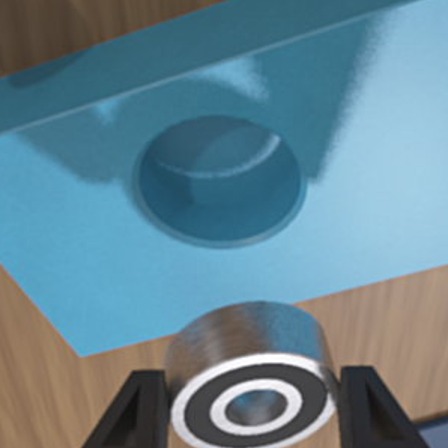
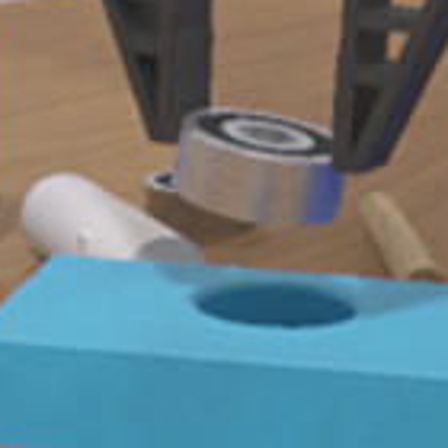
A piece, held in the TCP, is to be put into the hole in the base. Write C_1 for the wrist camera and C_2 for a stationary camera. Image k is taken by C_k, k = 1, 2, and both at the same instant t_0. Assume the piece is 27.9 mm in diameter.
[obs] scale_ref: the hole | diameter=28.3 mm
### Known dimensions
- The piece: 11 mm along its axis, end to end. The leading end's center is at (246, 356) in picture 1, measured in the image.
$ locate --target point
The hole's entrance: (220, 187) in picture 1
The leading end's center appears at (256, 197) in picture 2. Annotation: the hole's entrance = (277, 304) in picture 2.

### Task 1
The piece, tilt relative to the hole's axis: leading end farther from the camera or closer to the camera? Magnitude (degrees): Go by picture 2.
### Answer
Farther, 4°
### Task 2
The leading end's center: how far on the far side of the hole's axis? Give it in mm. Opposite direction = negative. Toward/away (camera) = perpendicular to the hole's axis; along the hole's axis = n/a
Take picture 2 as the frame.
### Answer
-18
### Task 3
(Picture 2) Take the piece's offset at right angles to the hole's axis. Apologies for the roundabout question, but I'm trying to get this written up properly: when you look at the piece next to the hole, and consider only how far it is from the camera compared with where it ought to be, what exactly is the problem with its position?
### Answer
It's too close to the camera
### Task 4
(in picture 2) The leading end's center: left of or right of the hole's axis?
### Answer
Left
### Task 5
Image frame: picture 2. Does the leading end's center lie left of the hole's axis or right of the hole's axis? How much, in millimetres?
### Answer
Left, 4 mm
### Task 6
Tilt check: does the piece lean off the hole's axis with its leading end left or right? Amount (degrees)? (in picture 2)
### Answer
Left, 8°
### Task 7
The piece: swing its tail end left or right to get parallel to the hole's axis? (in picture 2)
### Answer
Left
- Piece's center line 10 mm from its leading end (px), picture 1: (255, 404)
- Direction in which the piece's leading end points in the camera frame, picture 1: [-0.18, -0.72, 0.67]
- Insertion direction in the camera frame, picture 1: [-0.03, -0.73, 0.68]
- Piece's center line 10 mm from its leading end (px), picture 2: (267, 138)
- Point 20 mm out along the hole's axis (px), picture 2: (282, 193)
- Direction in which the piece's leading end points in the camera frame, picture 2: [-0.20, 0.92, 0.33]
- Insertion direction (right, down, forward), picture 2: [-0.06, 0.96, 0.28]
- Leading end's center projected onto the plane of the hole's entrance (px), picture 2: (250, 331)
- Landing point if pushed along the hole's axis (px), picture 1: (246, 259)
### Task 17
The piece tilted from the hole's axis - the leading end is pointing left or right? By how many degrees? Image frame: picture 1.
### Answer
Left, 9°
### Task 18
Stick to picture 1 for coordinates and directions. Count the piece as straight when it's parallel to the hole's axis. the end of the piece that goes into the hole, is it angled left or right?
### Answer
left
